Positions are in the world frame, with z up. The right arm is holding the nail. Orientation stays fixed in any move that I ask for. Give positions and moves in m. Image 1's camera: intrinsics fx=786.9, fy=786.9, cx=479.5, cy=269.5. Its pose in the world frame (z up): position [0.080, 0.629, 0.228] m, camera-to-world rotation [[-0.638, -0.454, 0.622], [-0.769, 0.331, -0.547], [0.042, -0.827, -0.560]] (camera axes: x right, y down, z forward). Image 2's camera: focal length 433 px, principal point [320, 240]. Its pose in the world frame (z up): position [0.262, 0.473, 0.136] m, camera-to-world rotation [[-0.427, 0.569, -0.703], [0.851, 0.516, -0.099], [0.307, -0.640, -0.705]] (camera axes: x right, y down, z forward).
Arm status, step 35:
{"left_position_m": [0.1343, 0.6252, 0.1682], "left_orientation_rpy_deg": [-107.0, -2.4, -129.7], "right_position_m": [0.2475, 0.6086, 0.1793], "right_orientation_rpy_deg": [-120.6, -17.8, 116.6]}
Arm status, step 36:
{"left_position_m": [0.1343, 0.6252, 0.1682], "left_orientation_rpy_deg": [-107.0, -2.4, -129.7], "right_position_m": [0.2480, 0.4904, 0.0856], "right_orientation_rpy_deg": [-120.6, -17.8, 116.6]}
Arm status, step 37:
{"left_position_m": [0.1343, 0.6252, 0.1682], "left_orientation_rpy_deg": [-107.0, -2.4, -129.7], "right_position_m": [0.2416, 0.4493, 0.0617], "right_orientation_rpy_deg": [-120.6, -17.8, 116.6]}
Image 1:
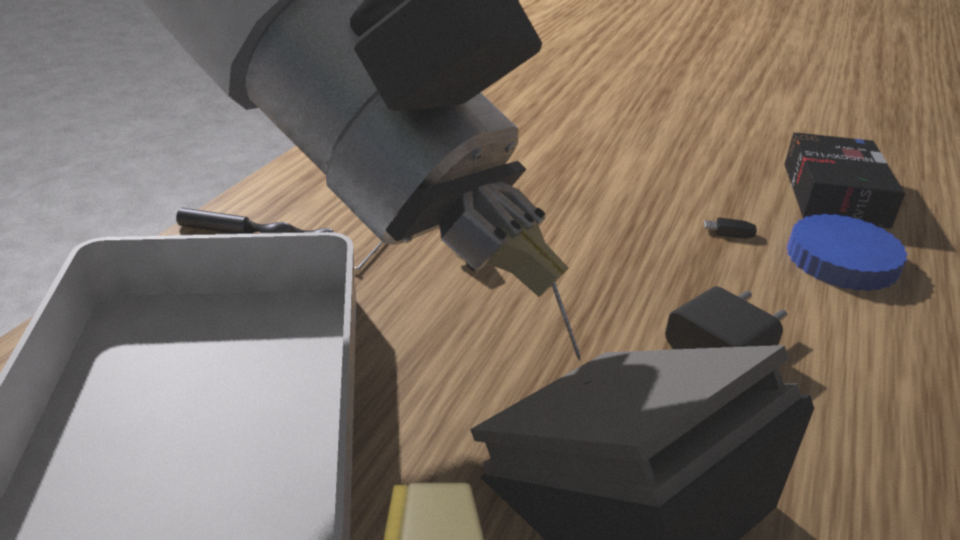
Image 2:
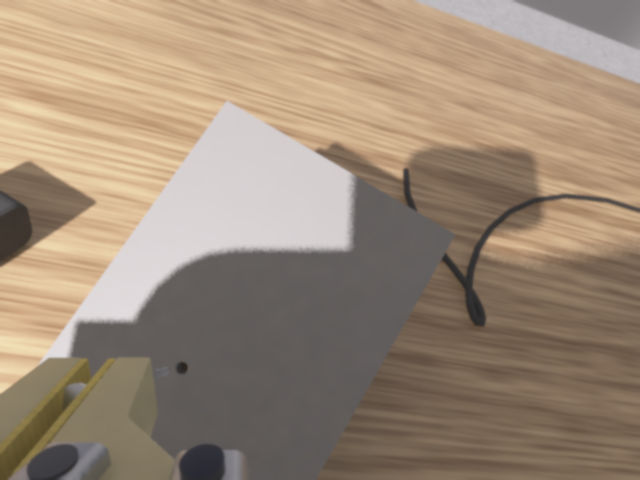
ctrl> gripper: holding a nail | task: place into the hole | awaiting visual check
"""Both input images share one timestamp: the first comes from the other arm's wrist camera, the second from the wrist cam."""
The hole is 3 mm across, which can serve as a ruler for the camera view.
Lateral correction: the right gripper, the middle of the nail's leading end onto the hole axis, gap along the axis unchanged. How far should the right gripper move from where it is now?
[0.0003, 0.0003, -0.0002]
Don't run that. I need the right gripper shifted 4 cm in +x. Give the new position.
[0.2816, 0.4493, 0.0617]
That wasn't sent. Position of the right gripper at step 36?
[0.2480, 0.4904, 0.0856]
